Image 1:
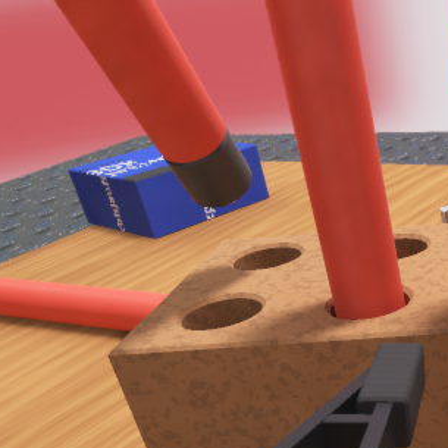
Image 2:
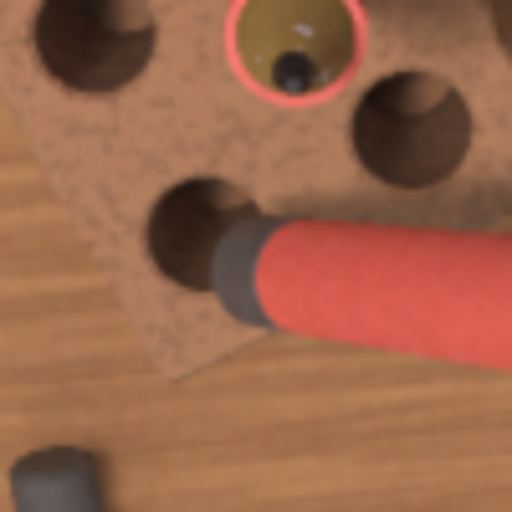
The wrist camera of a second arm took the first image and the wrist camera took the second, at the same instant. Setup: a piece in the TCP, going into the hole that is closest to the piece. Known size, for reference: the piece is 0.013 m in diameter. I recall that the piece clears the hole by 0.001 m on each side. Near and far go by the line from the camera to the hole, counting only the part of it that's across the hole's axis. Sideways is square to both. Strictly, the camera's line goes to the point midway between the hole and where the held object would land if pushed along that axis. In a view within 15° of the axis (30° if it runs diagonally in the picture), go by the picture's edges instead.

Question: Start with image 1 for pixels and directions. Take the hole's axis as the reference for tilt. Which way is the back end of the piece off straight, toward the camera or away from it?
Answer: Toward the camera, by 27.3°.

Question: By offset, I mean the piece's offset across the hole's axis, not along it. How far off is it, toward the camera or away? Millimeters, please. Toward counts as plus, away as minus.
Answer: +5.2 mm

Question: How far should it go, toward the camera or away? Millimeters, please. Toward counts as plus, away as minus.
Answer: -5.2 mm

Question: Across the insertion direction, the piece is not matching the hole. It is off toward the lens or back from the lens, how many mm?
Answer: Toward the lens, 5.2 mm.

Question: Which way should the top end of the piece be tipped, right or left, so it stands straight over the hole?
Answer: It should be tipped right.

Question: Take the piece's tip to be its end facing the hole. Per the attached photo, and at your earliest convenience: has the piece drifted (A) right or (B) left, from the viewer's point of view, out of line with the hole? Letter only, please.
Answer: B

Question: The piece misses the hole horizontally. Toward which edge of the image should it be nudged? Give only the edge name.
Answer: right

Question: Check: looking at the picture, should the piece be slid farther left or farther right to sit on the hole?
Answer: Farther right
